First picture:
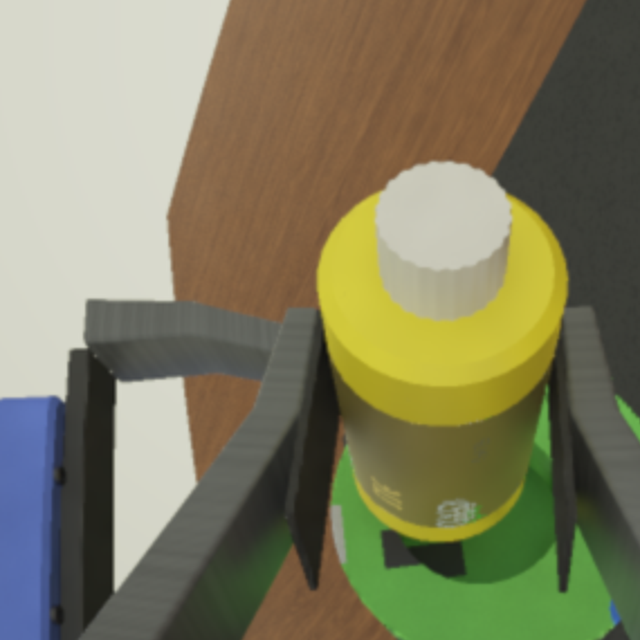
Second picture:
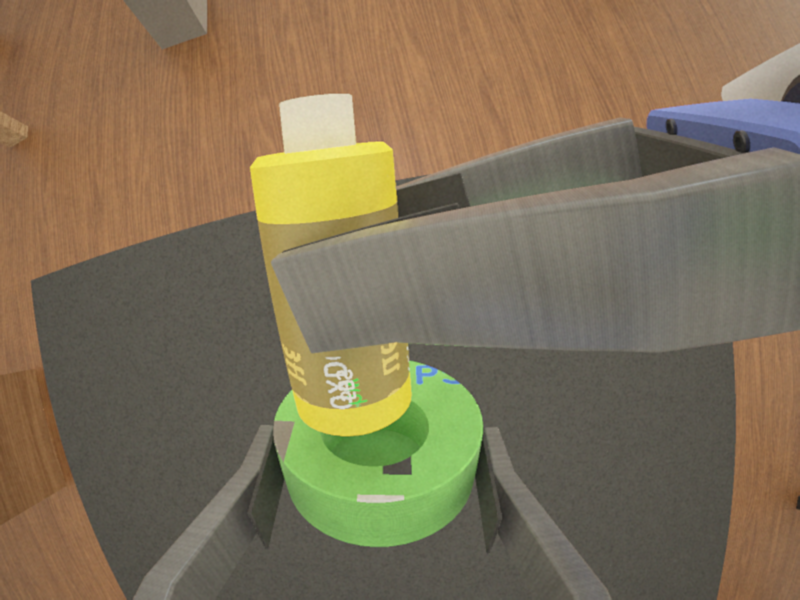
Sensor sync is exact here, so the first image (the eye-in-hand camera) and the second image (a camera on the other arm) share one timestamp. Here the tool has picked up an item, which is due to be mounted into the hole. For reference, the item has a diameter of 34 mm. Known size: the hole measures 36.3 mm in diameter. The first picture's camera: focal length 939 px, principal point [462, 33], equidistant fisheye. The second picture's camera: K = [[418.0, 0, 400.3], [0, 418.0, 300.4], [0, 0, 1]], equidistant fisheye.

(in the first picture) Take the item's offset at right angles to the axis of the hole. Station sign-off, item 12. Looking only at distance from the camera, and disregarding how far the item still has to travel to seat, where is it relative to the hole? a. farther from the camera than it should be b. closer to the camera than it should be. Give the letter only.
a
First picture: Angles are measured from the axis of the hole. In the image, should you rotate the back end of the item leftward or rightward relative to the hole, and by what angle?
Leftward, 4°
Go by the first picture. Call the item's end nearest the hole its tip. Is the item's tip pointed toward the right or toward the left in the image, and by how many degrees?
Toward the left, 4°
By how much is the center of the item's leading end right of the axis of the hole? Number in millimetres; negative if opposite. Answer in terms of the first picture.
-7.0
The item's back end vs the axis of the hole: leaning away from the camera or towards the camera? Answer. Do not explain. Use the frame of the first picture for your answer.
Away
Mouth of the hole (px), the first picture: [479, 502]
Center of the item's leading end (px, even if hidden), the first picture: [439, 464]
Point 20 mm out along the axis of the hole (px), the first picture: [477, 477]
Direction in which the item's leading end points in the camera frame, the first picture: [-0.03, 0.74, 0.67]
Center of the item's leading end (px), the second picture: [354, 402]
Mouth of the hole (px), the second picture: [374, 425]
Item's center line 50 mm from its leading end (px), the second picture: [330, 237]
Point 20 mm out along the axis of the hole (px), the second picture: [372, 378]
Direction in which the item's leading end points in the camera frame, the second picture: [0.07, 0.92, 0.39]
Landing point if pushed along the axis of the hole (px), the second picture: [357, 439]
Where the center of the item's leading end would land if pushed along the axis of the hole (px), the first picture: [443, 485]
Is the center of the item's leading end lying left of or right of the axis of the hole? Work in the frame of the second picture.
Left
